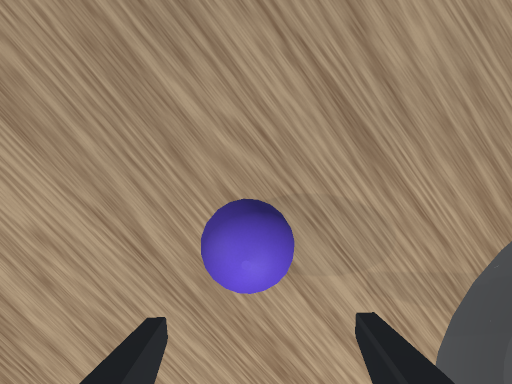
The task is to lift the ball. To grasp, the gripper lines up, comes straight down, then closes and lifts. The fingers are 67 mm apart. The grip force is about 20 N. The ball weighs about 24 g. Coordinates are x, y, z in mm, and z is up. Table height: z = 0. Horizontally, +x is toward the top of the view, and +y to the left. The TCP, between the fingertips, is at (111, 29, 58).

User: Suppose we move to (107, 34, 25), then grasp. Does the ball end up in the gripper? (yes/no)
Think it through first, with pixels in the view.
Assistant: Open fingertips: (175, 291) and (322, 287)
Their height above the table: 25 mm
Way in: clear.
The fingers overlap it by 11 mm from their tips.
They meet a corner or a slope.
That's too steep for friction to hold.
Answer: no
